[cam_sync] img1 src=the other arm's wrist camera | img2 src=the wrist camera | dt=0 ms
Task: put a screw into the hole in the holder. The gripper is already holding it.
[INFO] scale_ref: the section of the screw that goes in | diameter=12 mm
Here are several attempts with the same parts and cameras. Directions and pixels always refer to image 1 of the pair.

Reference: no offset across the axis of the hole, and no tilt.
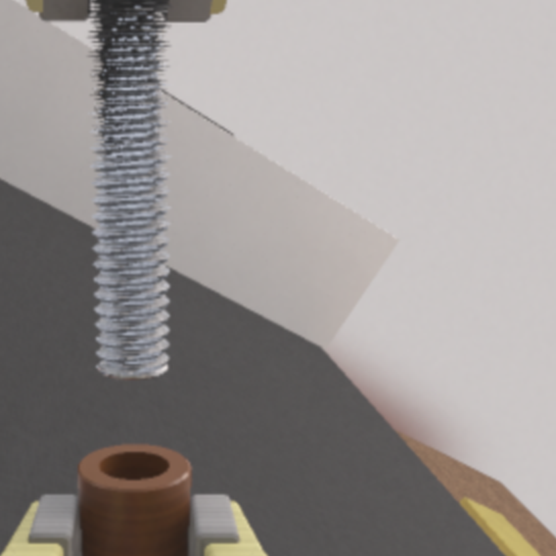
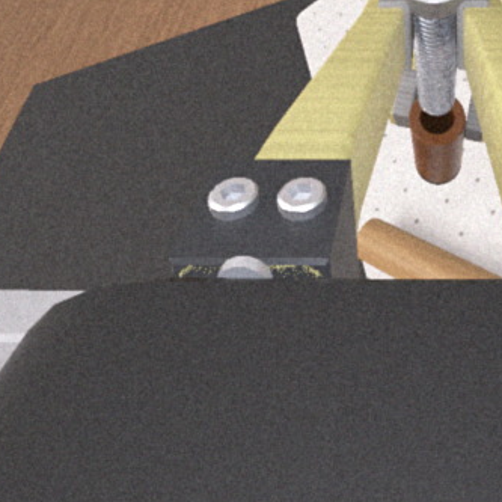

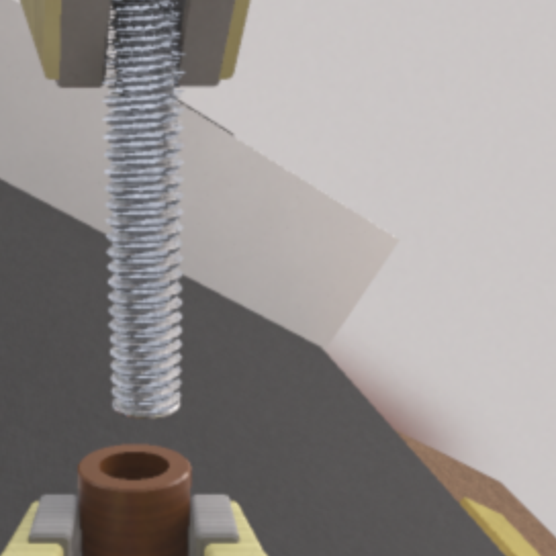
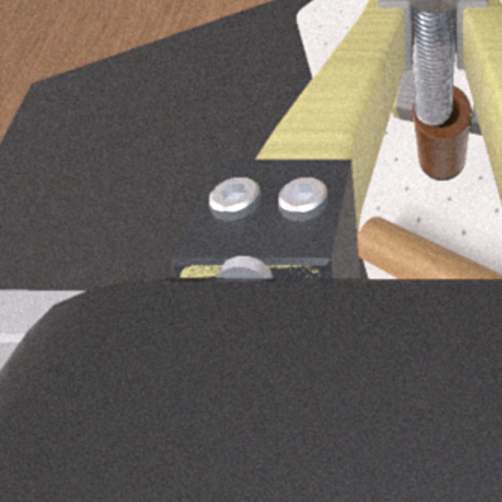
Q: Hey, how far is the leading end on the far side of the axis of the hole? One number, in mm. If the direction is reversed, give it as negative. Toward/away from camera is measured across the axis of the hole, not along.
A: 4

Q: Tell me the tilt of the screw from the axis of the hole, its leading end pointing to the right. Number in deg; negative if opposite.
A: 0

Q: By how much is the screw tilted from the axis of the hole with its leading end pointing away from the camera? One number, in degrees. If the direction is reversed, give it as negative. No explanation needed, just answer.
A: 4
